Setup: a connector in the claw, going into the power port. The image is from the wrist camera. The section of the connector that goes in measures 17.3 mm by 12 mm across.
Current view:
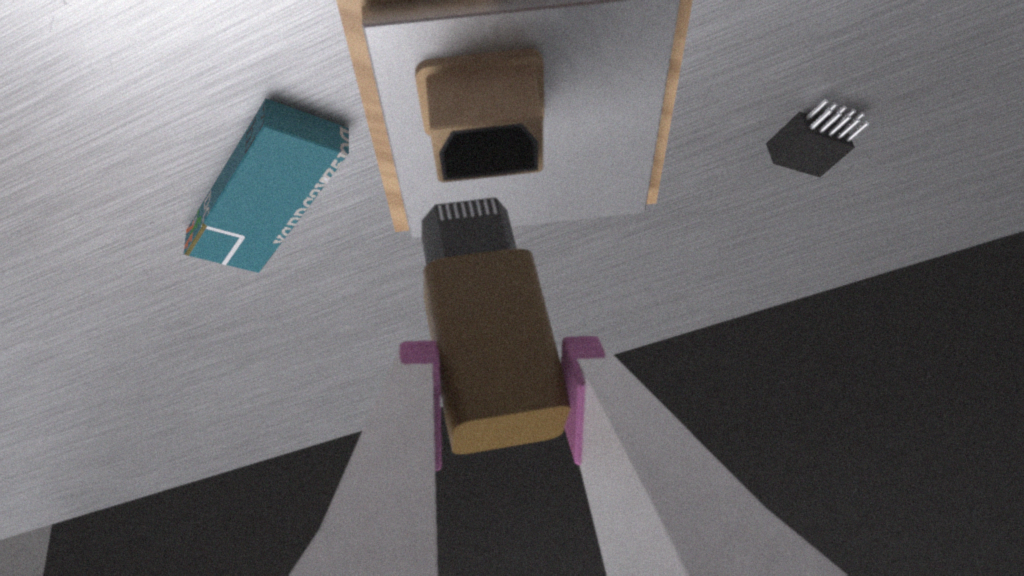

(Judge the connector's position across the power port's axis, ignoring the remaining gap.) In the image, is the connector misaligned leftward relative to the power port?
Yes
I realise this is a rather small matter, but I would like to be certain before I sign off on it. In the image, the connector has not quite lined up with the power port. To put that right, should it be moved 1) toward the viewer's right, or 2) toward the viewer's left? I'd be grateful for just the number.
1
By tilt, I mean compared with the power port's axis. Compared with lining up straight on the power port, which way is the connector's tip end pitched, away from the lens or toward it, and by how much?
Toward the lens, 3°
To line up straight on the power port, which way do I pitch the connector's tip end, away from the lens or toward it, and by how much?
Away from the lens, 3°
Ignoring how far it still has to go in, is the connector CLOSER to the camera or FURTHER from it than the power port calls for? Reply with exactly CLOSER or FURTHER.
FURTHER
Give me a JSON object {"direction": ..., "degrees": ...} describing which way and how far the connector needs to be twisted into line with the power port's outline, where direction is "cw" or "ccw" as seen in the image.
{"direction": "ccw", "degrees": 6}
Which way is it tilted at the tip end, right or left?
left
